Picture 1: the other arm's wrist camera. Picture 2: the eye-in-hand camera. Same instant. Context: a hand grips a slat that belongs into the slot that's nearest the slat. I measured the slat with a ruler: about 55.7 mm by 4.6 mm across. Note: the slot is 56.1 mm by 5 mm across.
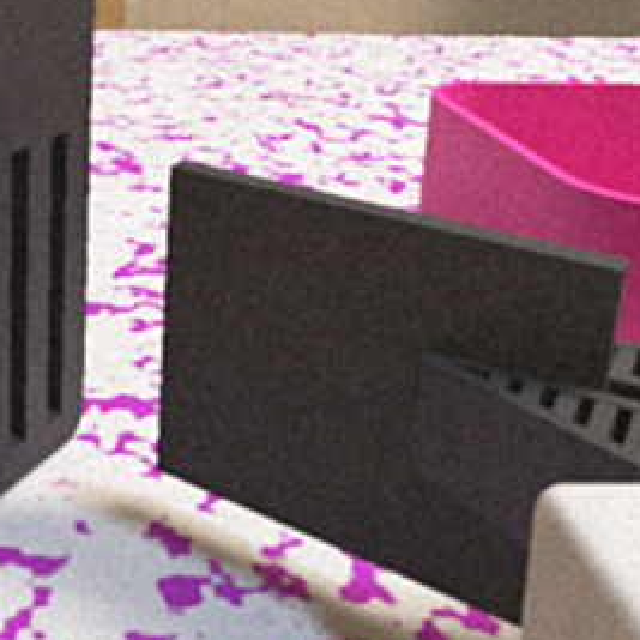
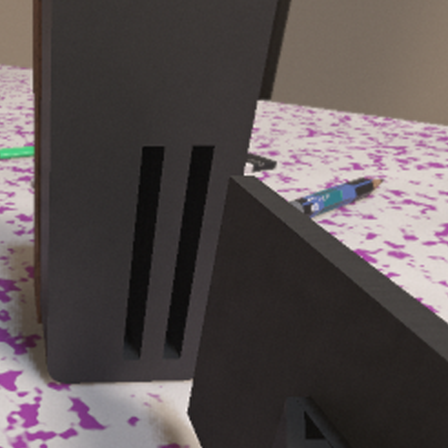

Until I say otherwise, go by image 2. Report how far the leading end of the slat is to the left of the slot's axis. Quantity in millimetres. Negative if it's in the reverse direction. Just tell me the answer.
-0.1
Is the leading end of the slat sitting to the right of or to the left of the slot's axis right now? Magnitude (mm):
0.1 mm right
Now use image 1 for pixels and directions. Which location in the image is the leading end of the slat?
(168, 318)
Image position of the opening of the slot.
(56, 282)
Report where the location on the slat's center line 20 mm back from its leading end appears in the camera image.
(277, 355)
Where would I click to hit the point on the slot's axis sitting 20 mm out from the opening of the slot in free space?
(151, 313)
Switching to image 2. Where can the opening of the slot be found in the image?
(185, 263)
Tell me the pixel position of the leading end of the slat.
(216, 308)
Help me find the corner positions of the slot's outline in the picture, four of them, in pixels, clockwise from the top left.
(192, 145), (215, 144), (180, 358), (162, 359)
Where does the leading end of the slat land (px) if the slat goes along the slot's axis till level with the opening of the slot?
(186, 263)
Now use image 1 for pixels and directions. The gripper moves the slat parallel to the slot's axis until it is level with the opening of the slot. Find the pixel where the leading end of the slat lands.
(57, 281)
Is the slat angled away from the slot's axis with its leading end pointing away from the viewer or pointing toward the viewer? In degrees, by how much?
0°
